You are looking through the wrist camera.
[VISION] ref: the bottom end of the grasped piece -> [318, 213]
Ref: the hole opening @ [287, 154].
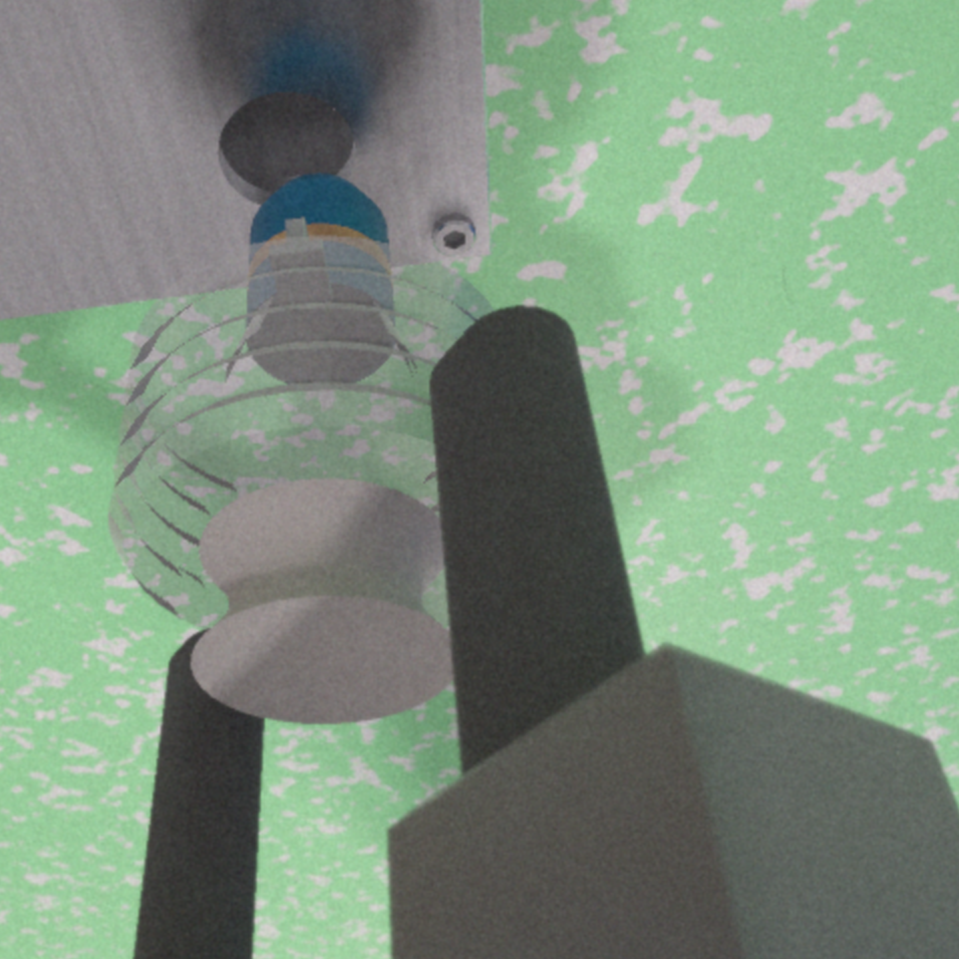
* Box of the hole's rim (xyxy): [218, 92, 355, 210]
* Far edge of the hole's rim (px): [289, 210]
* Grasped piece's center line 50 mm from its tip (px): [324, 538]
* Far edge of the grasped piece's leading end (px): [319, 251]
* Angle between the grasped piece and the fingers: 3 degrees
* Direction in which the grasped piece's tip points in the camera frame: [-0.02, -0.77, 0.63]
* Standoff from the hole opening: 9.6 mm
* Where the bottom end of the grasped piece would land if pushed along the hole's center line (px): [316, 169]
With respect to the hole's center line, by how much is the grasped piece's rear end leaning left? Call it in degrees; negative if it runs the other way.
1
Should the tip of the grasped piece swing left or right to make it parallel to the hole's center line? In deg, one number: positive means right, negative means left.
-1
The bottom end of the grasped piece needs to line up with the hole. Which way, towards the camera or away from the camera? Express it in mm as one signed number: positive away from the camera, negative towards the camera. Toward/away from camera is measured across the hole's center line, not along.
-2.5
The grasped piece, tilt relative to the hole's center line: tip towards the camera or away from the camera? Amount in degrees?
Towards, 2 degrees
